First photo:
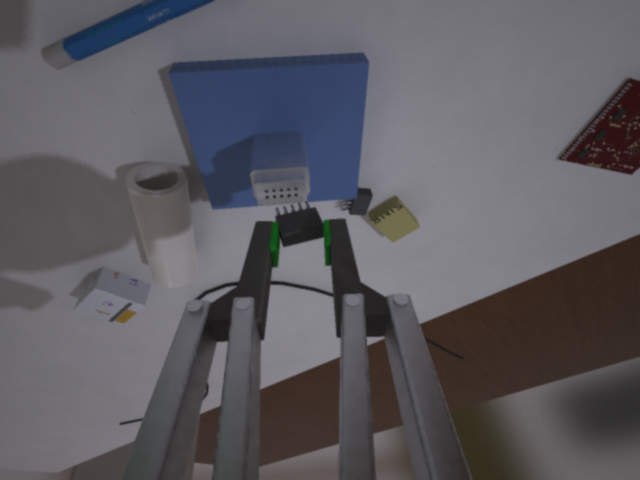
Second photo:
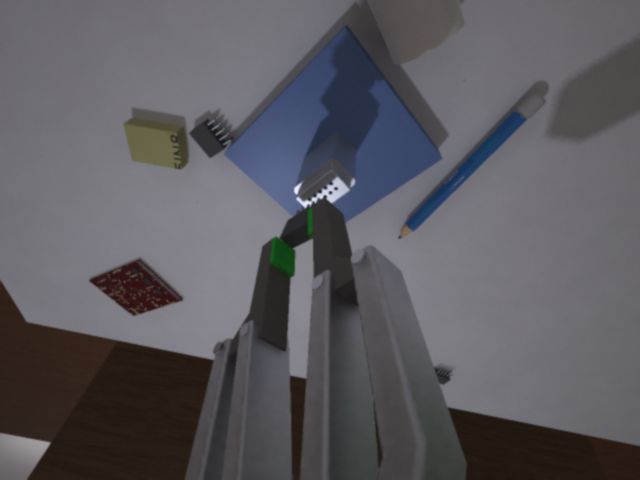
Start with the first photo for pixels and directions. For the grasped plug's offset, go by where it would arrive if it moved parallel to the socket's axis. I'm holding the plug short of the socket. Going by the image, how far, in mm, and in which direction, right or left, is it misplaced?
4.5 mm, right
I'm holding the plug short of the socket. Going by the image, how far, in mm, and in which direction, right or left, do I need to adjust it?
4.5 mm, left
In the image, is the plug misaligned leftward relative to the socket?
No
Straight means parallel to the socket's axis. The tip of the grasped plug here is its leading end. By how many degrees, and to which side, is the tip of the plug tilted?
12° to the left
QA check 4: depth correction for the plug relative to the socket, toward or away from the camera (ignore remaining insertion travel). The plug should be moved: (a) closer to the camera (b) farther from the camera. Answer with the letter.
a
